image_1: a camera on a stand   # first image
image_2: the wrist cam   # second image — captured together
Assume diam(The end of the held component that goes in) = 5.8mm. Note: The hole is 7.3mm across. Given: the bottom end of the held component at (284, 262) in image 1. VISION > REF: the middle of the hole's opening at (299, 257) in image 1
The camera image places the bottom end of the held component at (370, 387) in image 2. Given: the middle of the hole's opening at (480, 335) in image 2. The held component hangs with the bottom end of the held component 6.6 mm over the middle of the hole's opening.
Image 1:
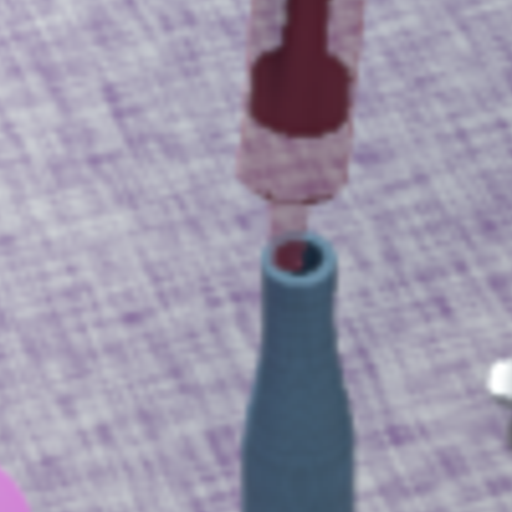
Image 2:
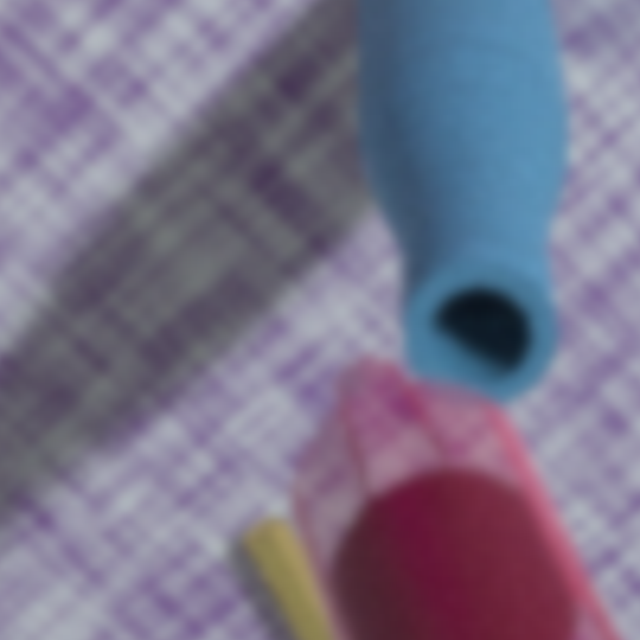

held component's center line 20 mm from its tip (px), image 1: (295, 145)
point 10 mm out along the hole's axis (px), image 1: (299, 208)
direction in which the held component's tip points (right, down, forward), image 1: [-0.02, 0.84, 0.54]
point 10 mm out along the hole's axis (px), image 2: (485, 397)
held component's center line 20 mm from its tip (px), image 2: (426, 525)
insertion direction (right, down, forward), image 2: [-0.08, -0.57, 0.82]
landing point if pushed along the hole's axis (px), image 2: (370, 347)
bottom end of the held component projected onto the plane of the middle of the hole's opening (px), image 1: (284, 294)
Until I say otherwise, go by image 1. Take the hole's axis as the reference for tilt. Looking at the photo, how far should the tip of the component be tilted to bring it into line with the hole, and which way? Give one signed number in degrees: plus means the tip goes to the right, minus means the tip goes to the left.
4°
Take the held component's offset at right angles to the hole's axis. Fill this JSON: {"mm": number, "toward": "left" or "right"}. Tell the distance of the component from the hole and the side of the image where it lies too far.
{"mm": 2, "toward": "left"}
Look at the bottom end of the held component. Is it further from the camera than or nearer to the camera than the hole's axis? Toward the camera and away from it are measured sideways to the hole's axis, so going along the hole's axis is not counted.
nearer
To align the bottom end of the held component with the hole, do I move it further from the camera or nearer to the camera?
further
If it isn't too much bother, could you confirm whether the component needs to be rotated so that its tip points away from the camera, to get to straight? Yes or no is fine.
Yes
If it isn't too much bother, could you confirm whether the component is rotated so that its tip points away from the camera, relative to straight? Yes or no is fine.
No
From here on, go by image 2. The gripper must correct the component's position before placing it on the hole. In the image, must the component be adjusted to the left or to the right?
To the right
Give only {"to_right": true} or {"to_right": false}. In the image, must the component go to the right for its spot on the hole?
{"to_right": true}
